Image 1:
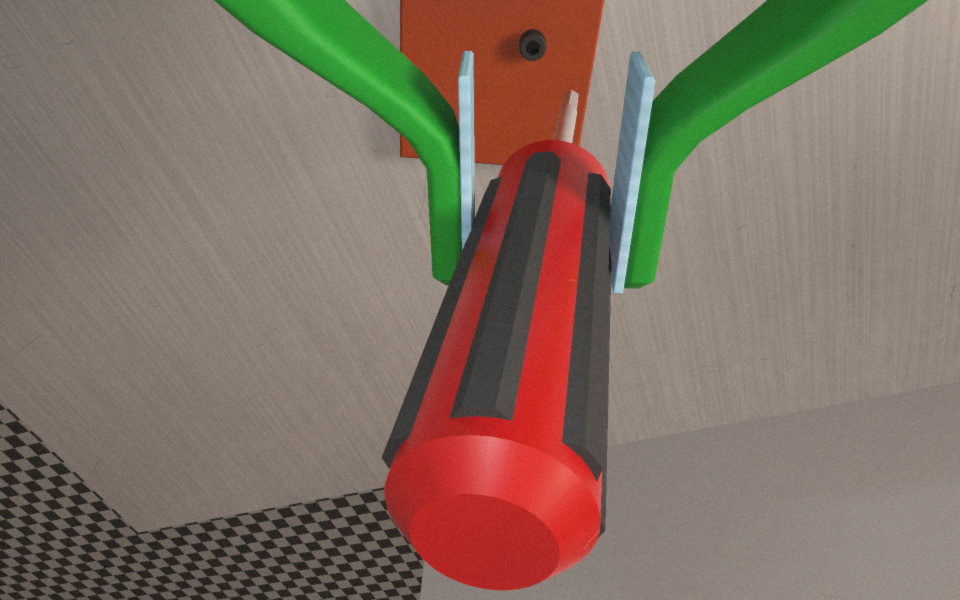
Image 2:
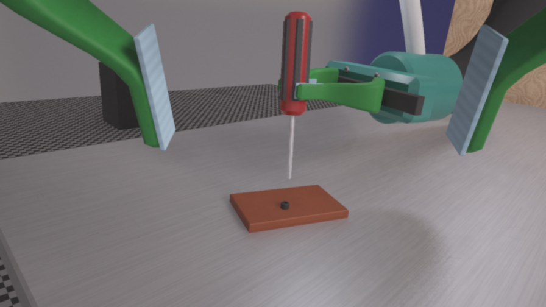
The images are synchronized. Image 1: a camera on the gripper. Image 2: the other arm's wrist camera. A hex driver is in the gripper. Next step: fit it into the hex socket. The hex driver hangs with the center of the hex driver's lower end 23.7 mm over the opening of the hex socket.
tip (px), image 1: (571, 97)
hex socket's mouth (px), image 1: (532, 48)
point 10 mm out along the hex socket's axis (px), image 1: (534, 60)
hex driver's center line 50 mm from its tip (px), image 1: (551, 198)
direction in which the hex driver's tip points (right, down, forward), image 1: [0.18, -0.55, 0.81]
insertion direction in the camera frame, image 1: [0.04, -0.59, 0.81]
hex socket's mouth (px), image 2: (285, 202)
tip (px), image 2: (288, 178)
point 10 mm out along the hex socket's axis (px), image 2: (286, 190)
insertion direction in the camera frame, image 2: [-0.08, 0.94, 0.33]
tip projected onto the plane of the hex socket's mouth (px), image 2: (285, 208)
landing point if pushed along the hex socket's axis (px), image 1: (563, 63)
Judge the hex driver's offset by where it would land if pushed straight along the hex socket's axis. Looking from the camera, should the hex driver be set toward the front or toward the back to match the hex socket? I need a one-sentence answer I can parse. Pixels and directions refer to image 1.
It should be set toward the front.
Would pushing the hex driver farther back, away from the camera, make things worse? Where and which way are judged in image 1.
Yes
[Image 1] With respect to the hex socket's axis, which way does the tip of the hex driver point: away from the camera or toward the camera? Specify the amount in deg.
away, 4.0 degrees
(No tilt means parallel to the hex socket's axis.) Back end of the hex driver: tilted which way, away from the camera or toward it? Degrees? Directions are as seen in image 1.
Toward the camera, 4.0°
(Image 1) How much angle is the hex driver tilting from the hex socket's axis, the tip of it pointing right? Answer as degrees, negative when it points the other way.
7.4
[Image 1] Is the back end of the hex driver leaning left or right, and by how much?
Left, 7.4°
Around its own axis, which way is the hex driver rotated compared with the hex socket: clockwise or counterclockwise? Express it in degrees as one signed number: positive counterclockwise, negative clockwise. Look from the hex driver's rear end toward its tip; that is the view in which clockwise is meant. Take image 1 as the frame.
4.3
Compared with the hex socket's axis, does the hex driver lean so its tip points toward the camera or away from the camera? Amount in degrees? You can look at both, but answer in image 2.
toward, 8.1 degrees
